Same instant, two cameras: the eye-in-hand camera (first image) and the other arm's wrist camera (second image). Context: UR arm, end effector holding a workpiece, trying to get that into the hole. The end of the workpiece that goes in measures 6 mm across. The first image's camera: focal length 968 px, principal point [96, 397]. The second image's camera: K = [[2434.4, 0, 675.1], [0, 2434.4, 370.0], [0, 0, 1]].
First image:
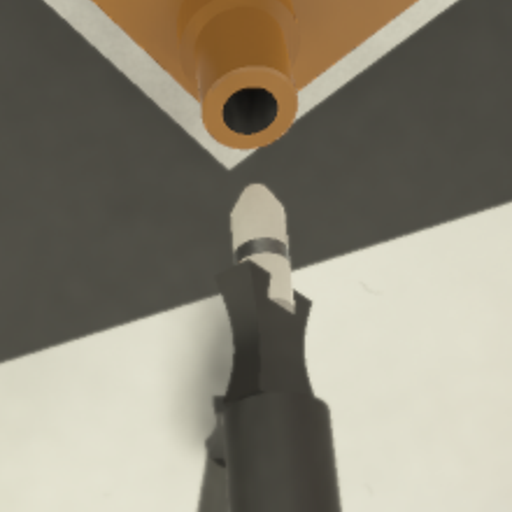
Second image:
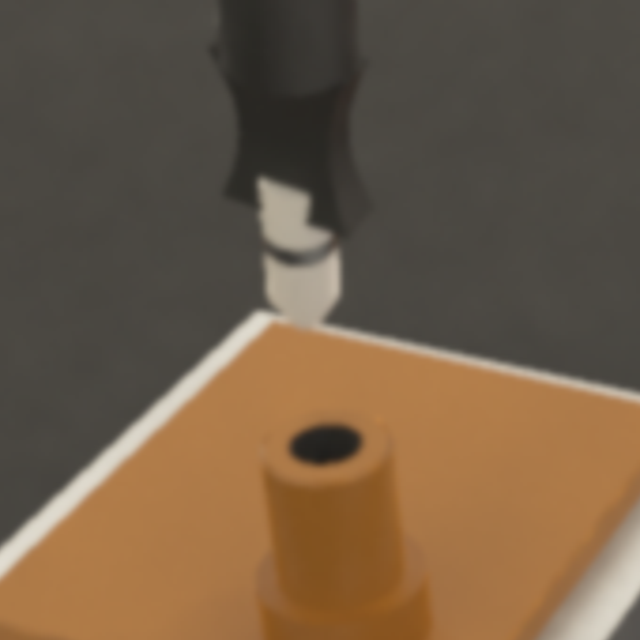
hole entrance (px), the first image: [250, 111]
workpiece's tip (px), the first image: [255, 191]
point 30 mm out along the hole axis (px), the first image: [279, 278]
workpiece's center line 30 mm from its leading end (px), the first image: [276, 428]
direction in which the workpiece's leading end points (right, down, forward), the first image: [0.00, -0.89, 0.45]
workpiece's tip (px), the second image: [305, 317]
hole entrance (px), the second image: [325, 444]
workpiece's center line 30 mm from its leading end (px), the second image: [287, 38]
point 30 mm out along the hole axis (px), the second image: [289, 147]
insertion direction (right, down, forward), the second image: [0.02, 0.84, 0.54]
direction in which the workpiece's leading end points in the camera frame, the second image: [-0.06, 0.70, 0.71]
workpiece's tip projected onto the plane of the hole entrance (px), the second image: [322, 453]
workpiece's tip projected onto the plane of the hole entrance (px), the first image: [243, 119]

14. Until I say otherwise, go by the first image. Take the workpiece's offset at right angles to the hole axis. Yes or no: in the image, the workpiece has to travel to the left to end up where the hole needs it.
No

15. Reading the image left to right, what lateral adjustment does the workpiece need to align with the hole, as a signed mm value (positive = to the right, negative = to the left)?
+1.0 mm

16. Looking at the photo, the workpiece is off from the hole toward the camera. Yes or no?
No

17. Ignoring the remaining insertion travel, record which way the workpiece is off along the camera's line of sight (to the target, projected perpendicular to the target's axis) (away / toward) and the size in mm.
Away, 1.0 mm

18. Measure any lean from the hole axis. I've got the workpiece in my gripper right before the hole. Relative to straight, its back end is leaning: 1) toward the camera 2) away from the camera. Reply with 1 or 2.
2

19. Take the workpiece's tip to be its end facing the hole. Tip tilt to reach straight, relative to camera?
12.7° away from the camera.

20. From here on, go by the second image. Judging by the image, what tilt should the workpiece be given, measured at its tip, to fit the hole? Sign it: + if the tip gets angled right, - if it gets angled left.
2.4°

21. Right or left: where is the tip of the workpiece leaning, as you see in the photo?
left
